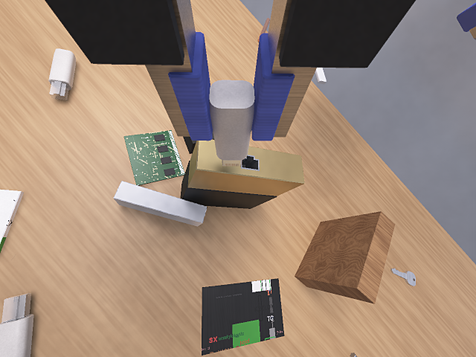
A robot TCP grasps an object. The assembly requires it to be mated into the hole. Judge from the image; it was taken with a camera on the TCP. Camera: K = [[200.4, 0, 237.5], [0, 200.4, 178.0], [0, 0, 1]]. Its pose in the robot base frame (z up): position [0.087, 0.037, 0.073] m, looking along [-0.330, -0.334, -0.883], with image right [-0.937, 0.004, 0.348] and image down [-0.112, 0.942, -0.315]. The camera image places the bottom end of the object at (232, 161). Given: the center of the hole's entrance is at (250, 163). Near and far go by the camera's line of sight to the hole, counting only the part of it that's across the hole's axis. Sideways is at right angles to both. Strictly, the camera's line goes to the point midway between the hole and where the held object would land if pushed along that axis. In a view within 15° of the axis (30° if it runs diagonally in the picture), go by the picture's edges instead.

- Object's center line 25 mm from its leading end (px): (232, 139)
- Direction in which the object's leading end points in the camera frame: [-0.03, 0.36, 0.93]
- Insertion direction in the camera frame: [-0.35, 0.31, 0.88]
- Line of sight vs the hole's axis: 33 deg
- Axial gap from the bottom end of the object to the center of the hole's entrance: 9.2 mm
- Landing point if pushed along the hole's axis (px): (227, 167)
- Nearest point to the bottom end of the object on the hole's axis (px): (255, 158)
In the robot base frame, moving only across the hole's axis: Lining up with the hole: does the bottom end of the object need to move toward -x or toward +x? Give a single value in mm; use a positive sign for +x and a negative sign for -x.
-16.1
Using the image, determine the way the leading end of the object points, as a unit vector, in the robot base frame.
[-0.32, 0.02, -0.95]
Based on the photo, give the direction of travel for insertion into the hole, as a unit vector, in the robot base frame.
[0.00, 0.00, -1.00]
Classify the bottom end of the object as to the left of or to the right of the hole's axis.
Left
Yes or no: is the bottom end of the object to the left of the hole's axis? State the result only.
Yes
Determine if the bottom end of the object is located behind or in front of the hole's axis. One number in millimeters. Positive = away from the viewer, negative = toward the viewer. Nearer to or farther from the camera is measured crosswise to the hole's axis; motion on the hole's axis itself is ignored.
-13.9
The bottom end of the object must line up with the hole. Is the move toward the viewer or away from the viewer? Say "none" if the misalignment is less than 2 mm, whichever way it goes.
Away
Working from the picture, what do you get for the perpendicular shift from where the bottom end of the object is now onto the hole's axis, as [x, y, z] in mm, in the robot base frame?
[-16.1, -4.7, 0.0]
